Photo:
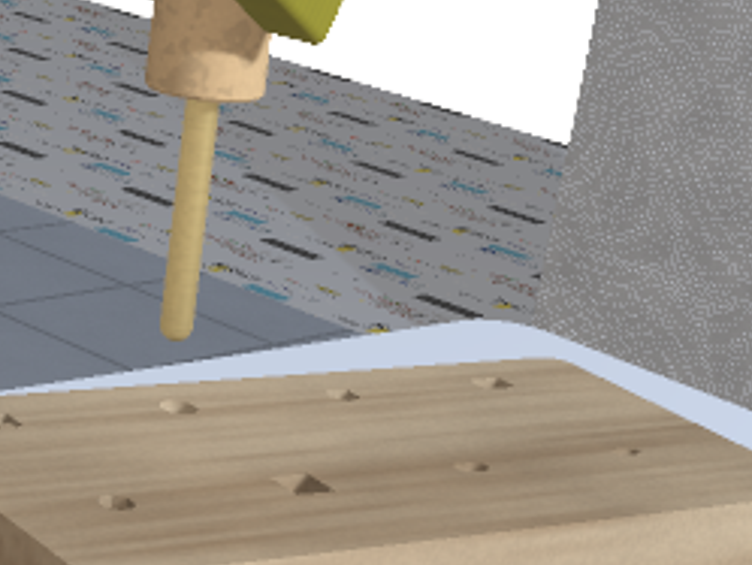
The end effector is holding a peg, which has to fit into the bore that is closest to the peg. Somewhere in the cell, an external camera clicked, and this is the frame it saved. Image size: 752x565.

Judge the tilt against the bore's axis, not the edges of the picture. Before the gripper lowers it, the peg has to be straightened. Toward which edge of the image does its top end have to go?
Right
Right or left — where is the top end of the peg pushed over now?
It is pushed over to the left.
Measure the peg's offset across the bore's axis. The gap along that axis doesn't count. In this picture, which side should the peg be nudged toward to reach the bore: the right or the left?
It should be nudged toward the right.
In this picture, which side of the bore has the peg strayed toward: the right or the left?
It has strayed toward the left.
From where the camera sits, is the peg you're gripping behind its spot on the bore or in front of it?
Behind
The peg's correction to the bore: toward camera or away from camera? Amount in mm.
Toward camera, 2.5 mm.
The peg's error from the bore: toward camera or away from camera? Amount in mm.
Away from camera, 2.5 mm.
